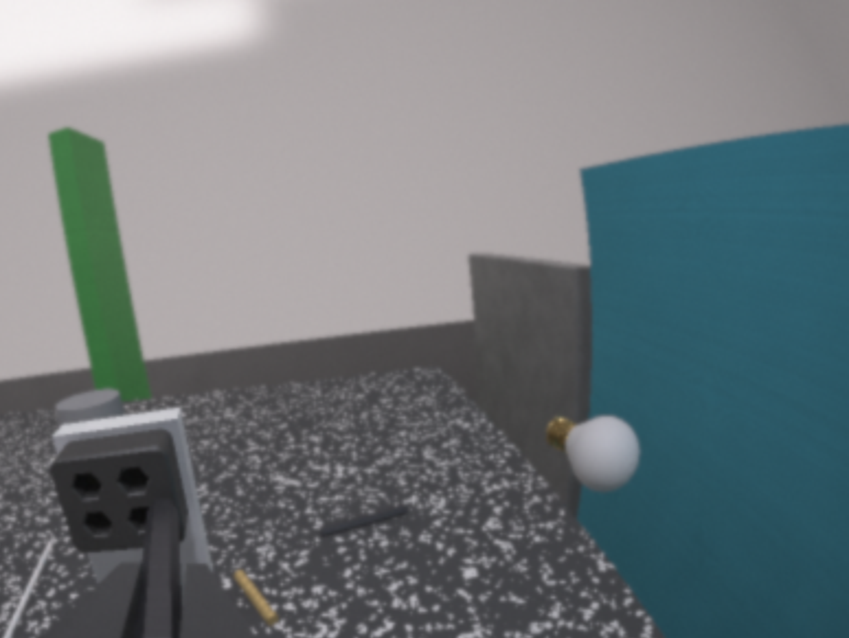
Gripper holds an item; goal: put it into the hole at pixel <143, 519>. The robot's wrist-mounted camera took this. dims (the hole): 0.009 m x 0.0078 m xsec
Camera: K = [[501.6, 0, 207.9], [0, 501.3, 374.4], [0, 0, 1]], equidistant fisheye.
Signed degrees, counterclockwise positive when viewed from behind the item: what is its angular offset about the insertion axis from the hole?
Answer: -10
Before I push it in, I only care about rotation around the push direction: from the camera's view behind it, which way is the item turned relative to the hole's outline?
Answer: Clockwise
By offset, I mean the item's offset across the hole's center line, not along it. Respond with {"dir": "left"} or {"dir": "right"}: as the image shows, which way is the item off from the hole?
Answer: {"dir": "right"}
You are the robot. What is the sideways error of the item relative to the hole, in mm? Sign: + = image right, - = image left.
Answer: +5 mm
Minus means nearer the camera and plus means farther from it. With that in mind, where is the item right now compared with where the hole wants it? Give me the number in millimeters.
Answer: -6 mm
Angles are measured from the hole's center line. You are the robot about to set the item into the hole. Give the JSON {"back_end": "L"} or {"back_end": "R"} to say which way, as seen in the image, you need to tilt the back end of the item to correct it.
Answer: {"back_end": "L"}
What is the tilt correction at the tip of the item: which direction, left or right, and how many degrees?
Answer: Right, 4°
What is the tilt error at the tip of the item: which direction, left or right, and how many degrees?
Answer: Left, 4°
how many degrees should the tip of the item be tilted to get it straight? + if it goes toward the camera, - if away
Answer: +9°
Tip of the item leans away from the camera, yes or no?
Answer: Yes
